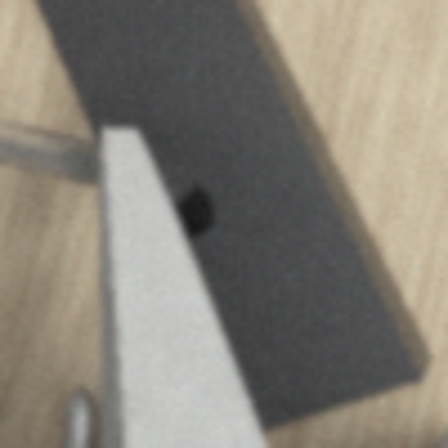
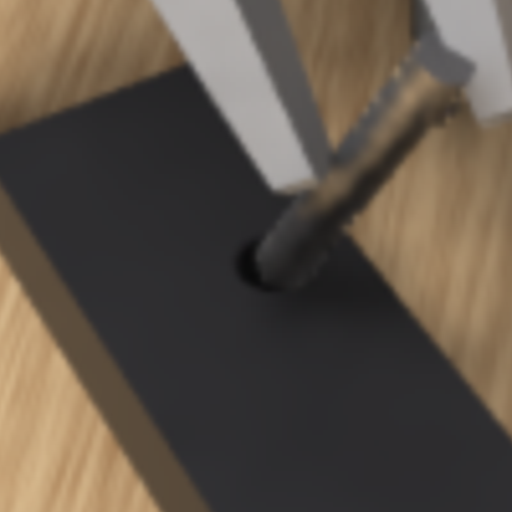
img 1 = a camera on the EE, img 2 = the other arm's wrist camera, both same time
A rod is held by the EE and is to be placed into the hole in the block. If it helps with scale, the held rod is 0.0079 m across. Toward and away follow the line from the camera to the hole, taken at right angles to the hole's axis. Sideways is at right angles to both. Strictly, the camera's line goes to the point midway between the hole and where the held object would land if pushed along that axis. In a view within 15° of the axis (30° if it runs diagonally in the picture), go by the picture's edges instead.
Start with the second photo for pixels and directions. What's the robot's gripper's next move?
Swing the rod's rear end 24° left and 13° farther from the camera, pivoting on its leading end. Shift the rod 5.0 mm farther from the camera. Then push it straight in.
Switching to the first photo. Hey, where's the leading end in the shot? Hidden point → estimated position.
(188, 187)
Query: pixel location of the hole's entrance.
(187, 211)
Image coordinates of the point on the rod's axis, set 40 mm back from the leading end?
(41, 151)
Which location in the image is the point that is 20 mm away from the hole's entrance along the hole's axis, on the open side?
(156, 222)
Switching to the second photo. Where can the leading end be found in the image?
(270, 280)
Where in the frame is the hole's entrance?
(273, 261)
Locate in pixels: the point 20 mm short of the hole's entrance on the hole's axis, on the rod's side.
(269, 157)
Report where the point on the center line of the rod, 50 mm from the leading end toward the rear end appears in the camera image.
(427, 81)
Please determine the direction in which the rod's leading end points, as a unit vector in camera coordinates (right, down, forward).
[-0.41, 0.60, 0.69]
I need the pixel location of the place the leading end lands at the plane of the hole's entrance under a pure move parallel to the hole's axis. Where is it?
(270, 288)
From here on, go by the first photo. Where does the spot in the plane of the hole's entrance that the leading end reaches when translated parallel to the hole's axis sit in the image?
(190, 186)
